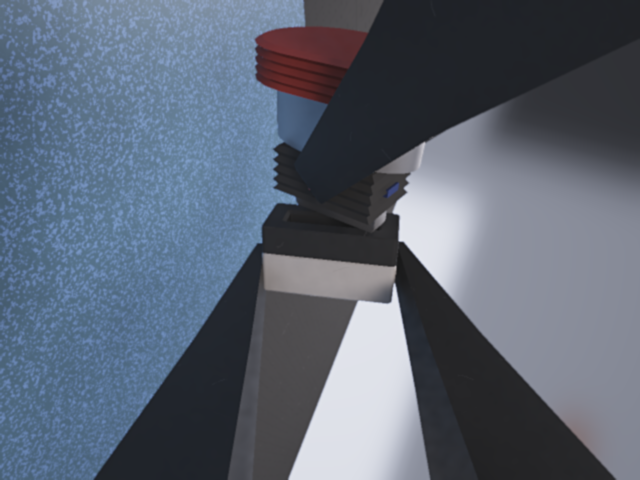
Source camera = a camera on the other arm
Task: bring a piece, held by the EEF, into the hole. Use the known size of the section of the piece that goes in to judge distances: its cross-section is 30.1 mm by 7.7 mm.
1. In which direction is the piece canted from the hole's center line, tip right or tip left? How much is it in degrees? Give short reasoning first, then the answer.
Tip at (338, 213)
50 mm back along its center line: (353, 55)
If it were straight, that would be at (347, 51)
The difference has a component of 6.3 px right
At about 3.6 px/mm, that's 6.3 / 3.6 = 1.8 mm
Its back end leans asin(1.8 / 50) = 2° that way, so its tip points left
Answer: left, 2°
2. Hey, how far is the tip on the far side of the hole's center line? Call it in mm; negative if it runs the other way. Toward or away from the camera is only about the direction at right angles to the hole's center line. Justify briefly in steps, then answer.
Tip at (338, 213), hole at (333, 219)
Gap along the axis ≈ 1.8 mm
Pushed straight in, it lands at (338, 218)
Its miss has a component of 1.5 px away from the camera
Scale that way ≈ 1.23 px/mm
Offset = 1.5 / 1.23 = 1.2 mm
Answer: 1.2
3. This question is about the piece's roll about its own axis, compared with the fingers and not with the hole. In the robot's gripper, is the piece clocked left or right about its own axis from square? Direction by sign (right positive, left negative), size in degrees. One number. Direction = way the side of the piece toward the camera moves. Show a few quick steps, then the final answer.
Across its tip, its midline runs from (303, 199) to (376, 228)
Square in the fingers, that would run from (305, 198) to (375, 229)
So it's rolled about 4° right
Answer: 4
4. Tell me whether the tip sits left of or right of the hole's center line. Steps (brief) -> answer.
Tip at (338, 213), hole at (333, 219)
Gap along the axis ≈ 1.8 mm
Pushed straight in, it lands at (338, 218)
Its miss has a component of 5.2 px right
Scale that way ≈ 3.04 px/mm
Offset = 5.2 / 3.04 = 1.7 mm
Answer: right
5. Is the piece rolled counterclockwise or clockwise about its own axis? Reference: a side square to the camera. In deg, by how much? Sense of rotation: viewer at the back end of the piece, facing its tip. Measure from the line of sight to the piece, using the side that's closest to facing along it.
clockwise, 30°
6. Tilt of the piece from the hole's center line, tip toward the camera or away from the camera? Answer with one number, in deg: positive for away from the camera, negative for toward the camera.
7
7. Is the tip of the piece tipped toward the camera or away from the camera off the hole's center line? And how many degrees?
away, 7°
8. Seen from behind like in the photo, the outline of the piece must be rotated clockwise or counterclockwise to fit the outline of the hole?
counterclockwise
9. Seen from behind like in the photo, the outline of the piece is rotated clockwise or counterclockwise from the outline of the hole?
clockwise
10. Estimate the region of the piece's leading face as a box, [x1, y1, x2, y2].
[297, 195, 382, 233]
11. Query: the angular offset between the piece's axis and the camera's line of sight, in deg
60°
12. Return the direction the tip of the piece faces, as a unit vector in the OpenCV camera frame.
[-0.06, 0.83, 0.55]
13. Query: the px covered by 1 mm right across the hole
3.0
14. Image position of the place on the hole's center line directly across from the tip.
(333, 214)
